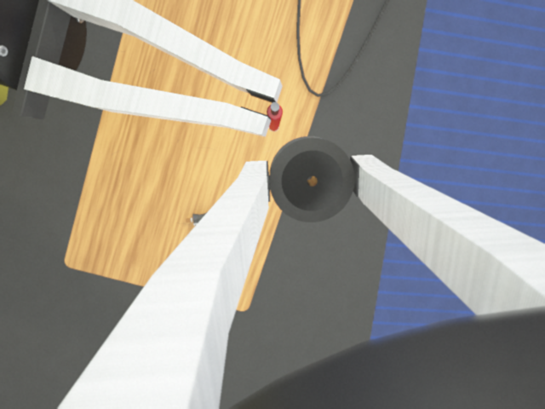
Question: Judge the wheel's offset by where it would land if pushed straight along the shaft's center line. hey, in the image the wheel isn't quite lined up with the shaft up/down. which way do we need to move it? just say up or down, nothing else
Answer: up

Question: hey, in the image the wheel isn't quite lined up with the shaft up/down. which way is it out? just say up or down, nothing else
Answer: down

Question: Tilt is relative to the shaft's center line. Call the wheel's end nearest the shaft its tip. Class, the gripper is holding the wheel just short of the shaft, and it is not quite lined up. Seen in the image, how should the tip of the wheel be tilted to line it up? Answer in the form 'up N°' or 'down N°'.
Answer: down 5°

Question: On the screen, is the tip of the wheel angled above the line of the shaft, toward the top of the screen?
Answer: Yes

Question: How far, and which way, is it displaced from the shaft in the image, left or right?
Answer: 15.5 mm right

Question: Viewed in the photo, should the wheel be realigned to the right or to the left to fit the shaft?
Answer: Left
